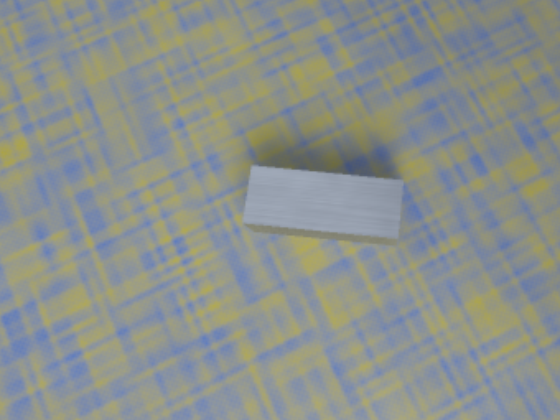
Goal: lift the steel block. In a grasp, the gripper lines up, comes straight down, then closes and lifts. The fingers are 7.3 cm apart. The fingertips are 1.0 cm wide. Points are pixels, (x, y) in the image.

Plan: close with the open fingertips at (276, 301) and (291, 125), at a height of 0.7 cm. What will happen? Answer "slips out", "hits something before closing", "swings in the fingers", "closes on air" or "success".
success
